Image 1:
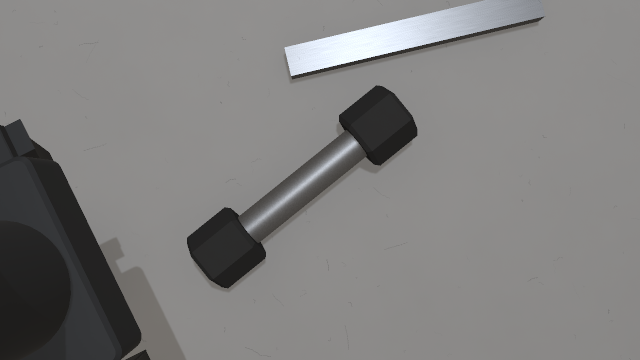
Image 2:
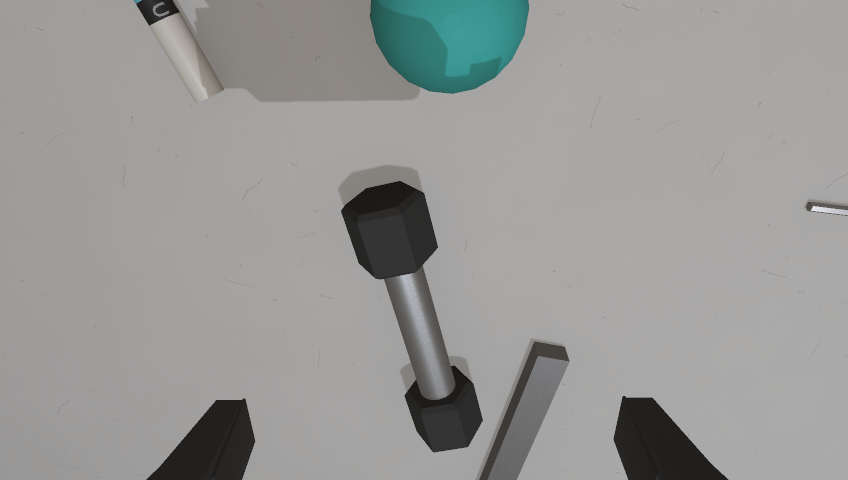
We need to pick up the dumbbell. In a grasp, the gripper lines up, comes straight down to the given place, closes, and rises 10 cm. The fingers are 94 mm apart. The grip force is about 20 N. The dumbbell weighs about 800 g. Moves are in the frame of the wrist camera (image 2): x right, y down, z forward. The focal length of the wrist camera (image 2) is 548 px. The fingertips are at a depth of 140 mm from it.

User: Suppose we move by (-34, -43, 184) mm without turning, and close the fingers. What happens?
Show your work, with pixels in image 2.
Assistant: Open fingertips: (292, 245) and (450, 244)
Their height above the table: 9 mm
Way in: clear.
The fingers overlap it by 32 mm from their tips.
Width at the pads: 50 mm
Once gripped, the pads press on it about 10° from head-on.
Weight: about 800 g
Center of mass: (419, 327), 52 mm horizontally from the middle of where it's gripped
That's more twist than the pads can resist.
Answer: It swings in the fingers, since they grip too far from its center of mass.

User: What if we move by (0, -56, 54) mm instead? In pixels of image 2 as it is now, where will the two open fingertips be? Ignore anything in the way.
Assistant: (298, 213) and (563, 210)

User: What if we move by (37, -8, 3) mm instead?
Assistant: (395, 386) and (757, 384)

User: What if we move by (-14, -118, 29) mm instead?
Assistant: (235, 8) and (538, 3)

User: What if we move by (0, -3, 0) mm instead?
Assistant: (250, 408) and (616, 406)
